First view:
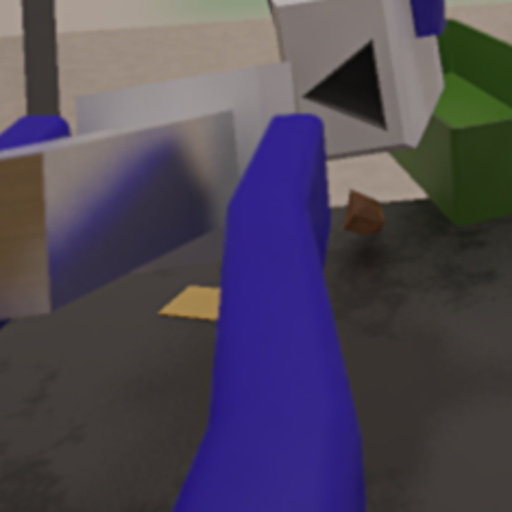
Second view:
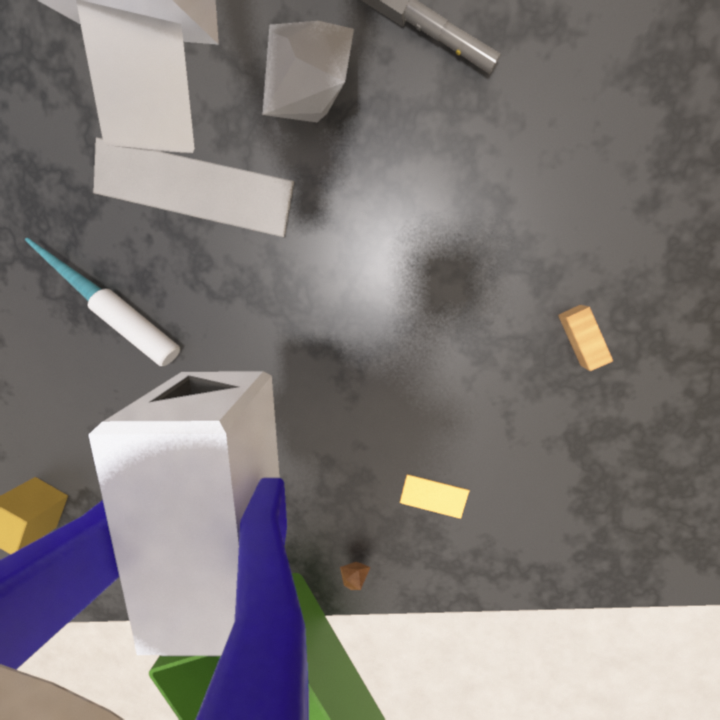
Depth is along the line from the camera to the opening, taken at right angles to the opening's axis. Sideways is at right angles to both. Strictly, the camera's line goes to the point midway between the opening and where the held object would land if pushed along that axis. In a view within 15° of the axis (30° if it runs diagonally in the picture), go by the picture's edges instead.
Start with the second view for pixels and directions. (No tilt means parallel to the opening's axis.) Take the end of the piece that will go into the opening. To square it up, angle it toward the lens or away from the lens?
Toward the lens

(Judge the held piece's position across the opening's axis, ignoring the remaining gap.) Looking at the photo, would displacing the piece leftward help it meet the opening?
No

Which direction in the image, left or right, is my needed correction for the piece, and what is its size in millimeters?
Right, 2.6 mm

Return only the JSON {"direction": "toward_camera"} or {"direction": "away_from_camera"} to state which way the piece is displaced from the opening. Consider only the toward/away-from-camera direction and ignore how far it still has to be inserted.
{"direction": "toward_camera"}

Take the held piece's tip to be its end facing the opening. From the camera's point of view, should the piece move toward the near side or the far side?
Toward the far side.
